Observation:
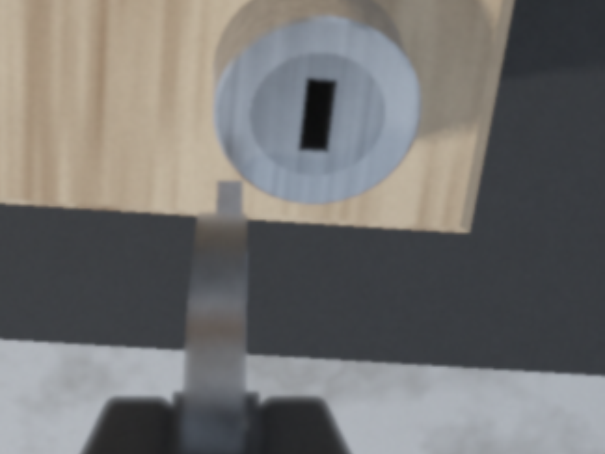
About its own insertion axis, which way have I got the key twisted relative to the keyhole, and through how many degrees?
Counterclockwise, through 4 degrees.
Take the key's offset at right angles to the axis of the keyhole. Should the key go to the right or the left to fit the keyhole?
It should go to the right.
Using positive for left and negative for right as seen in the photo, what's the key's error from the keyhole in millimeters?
+9.4 mm
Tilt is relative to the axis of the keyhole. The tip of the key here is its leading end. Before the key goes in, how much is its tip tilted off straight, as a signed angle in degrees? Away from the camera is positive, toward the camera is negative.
+4°
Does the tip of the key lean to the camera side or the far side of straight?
It leans to the far side, by 4°.
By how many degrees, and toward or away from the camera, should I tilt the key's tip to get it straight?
4 degrees, toward the camera.
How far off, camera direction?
7.7 mm too far from the camera.
